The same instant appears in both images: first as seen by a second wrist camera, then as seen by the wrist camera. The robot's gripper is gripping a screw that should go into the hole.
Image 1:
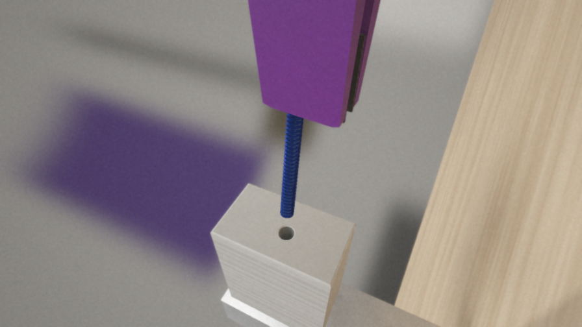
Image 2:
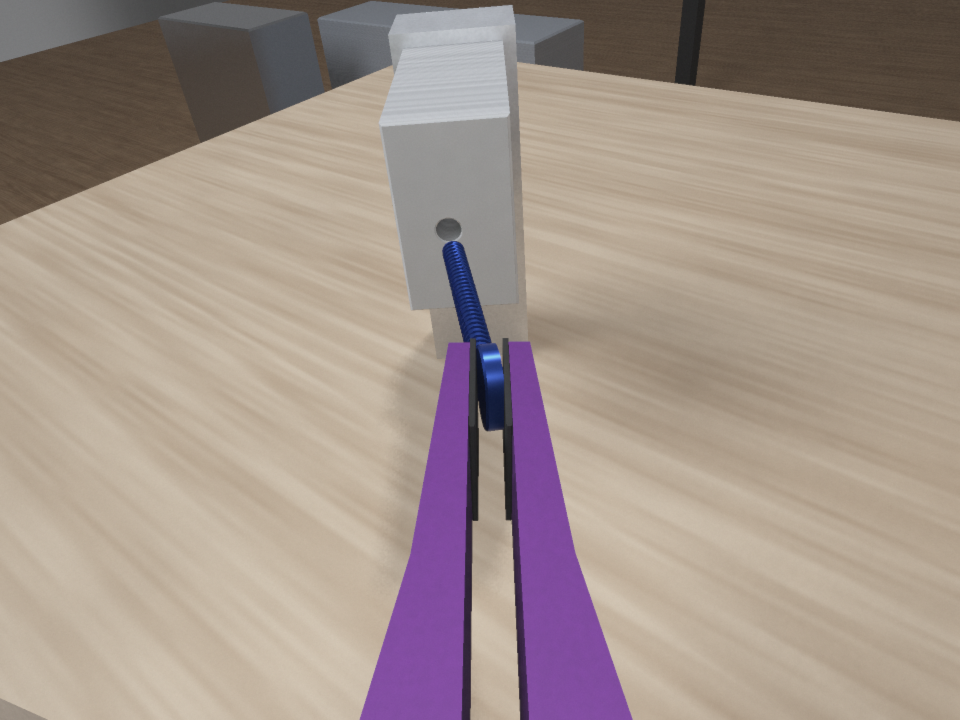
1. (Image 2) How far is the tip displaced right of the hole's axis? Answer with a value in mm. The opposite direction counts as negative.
1.0
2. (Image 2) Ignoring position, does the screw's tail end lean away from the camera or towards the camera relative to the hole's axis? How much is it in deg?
2 degrees towards
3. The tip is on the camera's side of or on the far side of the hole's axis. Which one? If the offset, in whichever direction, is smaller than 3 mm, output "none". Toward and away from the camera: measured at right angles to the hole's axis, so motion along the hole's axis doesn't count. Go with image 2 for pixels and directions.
none
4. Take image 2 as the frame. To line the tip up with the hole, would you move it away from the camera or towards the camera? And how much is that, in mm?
0.5 mm away
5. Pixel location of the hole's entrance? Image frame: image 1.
x=286, y=232
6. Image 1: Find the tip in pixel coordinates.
x=286, y=213
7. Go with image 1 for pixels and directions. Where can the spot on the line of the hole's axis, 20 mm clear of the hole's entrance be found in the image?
x=285, y=188
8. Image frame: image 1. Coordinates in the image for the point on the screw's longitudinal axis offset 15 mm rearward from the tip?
x=290, y=171
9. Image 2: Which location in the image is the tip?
x=452, y=250
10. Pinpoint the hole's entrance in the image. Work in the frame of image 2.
x=448, y=230
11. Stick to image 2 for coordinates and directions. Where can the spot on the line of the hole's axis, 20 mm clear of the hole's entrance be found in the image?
x=444, y=290
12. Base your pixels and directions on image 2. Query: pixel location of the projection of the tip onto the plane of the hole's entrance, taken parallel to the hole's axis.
x=454, y=228
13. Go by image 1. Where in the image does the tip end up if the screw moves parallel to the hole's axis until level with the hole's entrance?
x=287, y=229
